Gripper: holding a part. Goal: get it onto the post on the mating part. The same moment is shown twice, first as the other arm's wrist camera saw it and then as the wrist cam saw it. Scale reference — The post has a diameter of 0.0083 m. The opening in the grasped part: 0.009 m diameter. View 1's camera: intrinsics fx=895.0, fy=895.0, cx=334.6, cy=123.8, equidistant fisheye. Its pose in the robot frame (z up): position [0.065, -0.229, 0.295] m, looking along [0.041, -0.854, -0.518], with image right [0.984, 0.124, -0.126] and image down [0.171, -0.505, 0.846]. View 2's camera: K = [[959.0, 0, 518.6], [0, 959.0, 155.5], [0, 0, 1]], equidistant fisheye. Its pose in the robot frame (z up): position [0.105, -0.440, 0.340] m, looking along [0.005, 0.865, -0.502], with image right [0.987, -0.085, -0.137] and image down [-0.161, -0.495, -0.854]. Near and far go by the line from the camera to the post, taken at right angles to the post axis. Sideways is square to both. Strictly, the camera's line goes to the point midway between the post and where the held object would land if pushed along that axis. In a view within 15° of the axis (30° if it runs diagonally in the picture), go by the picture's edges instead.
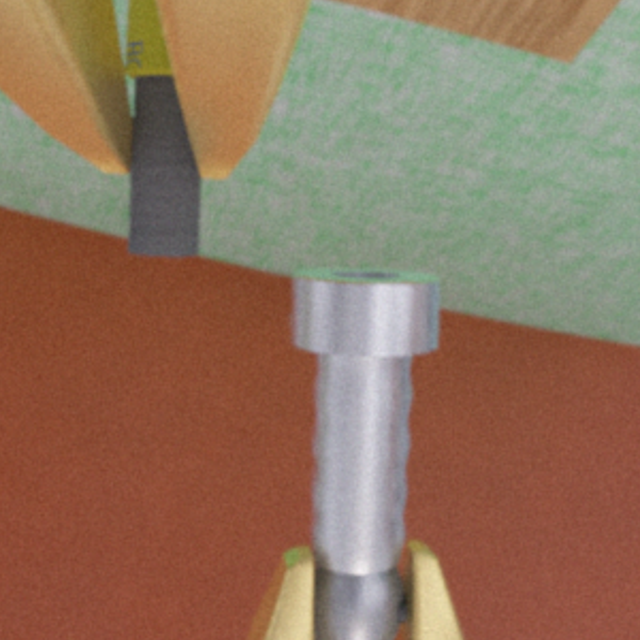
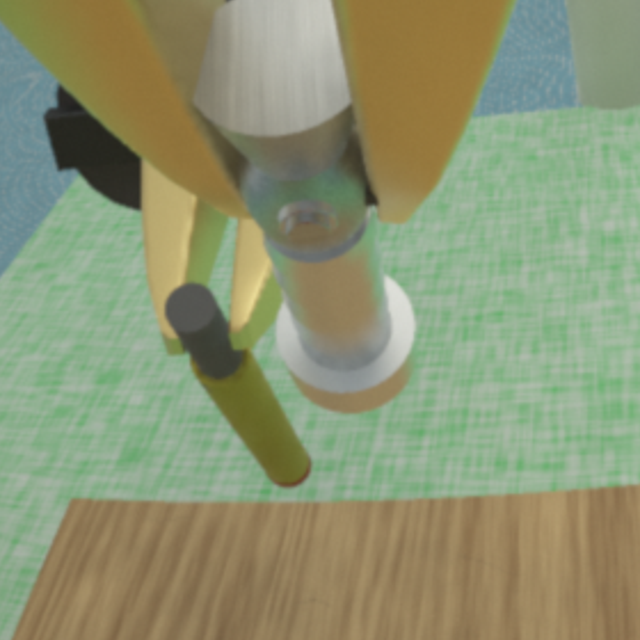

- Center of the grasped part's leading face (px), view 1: (366, 274)
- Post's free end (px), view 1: (163, 253)
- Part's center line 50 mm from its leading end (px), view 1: (353, 625)
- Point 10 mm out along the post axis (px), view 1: (161, 337)
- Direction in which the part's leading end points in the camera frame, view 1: [0.03, -1.00, 0.07]
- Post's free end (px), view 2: (189, 307)
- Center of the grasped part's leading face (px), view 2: (351, 352)
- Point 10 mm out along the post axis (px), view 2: (173, 278)
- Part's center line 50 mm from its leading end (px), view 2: (301, 157)
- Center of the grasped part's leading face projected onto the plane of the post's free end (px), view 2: (353, 359)
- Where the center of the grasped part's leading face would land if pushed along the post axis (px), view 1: (367, 253)

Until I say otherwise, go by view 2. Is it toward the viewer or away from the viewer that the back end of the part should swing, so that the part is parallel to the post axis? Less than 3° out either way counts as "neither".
neither

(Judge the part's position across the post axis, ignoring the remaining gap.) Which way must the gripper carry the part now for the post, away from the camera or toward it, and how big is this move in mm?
Away from the camera, 19 mm.

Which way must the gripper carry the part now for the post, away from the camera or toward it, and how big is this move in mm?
Away from the camera, 19 mm.

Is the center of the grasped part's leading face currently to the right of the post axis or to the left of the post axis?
Right

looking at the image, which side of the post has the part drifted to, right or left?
right
